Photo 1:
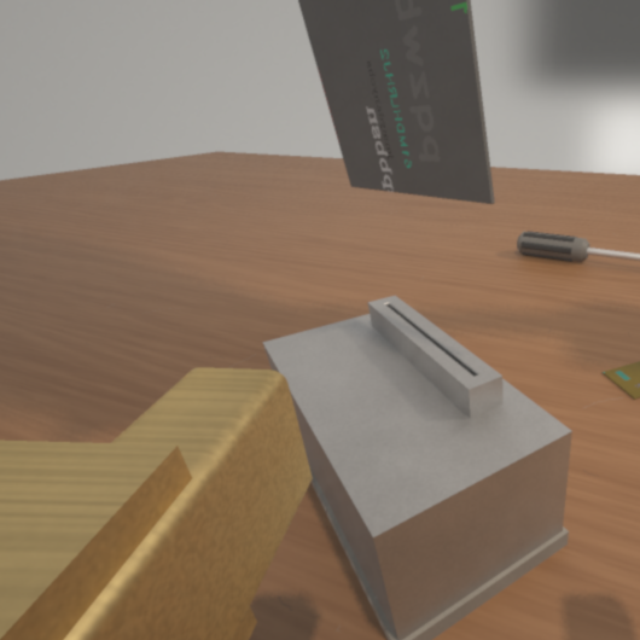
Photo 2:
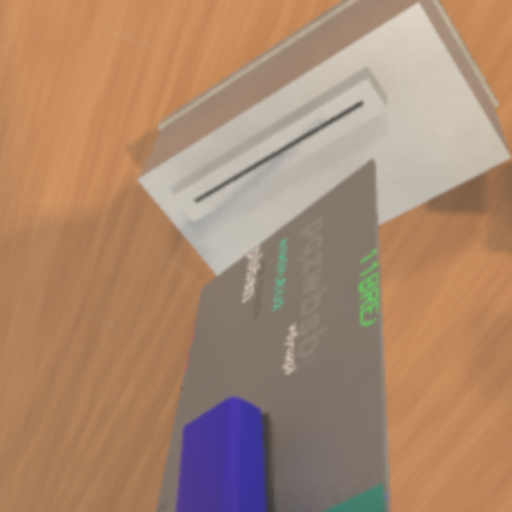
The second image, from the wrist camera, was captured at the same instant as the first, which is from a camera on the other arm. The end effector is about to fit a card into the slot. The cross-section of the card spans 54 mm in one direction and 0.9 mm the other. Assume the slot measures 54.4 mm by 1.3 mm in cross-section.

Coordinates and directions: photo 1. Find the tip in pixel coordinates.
(411, 194)
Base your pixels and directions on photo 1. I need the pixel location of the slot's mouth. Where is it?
(425, 333)
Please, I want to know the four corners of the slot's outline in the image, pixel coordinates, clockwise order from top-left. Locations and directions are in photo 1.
(386, 304), (390, 303), (476, 372), (472, 373)
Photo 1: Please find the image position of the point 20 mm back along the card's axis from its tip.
(390, 95)
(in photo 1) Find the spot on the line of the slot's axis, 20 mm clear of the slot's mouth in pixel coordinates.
(418, 267)
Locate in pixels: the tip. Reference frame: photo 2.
(281, 228)
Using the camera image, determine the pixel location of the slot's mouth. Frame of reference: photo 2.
(274, 155)
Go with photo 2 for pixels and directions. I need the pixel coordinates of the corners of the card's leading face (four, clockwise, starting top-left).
(205, 284), (367, 161), (370, 164), (208, 286)
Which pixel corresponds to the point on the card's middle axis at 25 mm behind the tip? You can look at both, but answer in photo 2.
(274, 303)
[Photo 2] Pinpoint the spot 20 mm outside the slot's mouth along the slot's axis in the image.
(266, 191)
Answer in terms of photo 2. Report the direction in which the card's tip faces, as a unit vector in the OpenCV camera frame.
[0.13, -0.64, 0.76]
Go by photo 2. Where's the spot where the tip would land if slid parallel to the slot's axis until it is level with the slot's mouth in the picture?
(294, 151)
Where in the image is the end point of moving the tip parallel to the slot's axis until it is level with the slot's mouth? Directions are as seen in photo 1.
(427, 342)
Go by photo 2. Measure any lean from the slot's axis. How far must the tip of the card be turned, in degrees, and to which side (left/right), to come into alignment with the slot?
2.1 degrees, right
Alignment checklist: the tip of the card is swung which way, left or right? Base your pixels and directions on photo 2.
left
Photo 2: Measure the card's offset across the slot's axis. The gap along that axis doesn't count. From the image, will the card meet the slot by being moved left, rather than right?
Yes
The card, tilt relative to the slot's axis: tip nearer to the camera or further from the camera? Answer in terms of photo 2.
Nearer
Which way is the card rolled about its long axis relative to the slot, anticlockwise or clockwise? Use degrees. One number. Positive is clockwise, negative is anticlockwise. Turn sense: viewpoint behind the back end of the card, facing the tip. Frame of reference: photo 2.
-10.4
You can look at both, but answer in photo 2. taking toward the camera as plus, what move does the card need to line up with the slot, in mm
-2.1 mm
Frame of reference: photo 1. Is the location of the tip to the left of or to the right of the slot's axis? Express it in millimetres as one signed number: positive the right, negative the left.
0.4
